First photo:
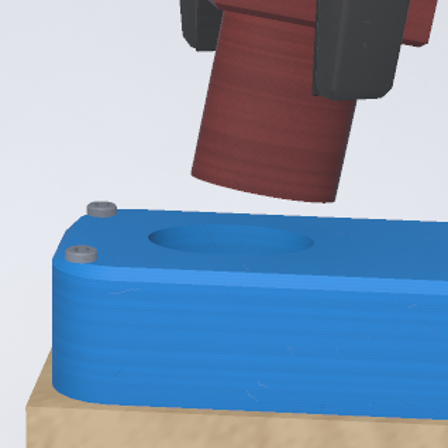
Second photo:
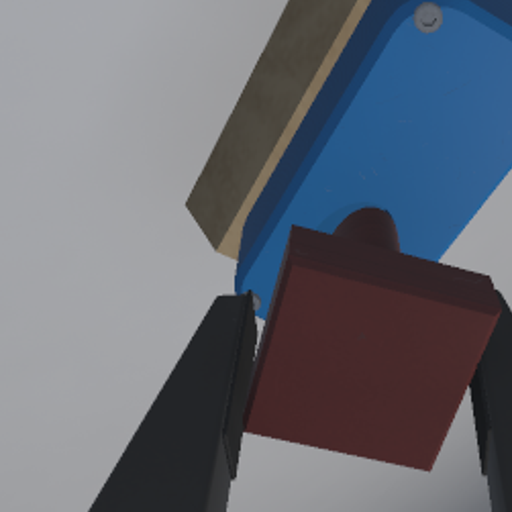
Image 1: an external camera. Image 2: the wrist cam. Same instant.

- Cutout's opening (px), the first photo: (231, 239)
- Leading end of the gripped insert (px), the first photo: (263, 187)
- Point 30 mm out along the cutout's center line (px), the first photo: (235, 61)
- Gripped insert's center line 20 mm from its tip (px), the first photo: (288, 68)
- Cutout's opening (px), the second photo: (347, 251)
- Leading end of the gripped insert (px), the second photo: (359, 260)
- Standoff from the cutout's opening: 9.2 mm
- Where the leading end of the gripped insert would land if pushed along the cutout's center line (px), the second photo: (359, 234)
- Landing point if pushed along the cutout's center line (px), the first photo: (261, 241)

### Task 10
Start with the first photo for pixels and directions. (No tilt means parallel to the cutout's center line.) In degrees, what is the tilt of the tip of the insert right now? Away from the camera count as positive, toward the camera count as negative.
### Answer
-5°

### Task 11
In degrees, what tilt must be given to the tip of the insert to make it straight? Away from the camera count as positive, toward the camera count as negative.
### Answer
+5°

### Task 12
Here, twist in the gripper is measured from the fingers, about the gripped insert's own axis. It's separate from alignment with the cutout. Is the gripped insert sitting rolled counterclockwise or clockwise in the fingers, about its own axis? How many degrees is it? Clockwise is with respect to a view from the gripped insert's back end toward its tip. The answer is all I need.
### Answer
18 deg clockwise

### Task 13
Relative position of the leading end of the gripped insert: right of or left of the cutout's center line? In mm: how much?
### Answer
5.1 mm right

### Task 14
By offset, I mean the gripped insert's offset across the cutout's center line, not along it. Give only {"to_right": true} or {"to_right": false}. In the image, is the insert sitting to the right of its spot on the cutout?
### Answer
{"to_right": true}

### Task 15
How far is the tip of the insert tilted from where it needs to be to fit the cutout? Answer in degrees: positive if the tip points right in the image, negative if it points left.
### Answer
-10°

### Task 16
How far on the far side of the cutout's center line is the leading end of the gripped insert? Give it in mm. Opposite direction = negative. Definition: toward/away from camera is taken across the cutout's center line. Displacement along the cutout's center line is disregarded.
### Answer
-0.2

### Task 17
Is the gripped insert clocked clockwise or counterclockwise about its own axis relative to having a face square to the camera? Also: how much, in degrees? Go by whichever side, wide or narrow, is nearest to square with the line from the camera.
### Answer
13 deg counterclockwise

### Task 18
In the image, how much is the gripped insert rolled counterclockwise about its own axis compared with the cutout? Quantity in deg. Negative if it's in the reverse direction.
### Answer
13
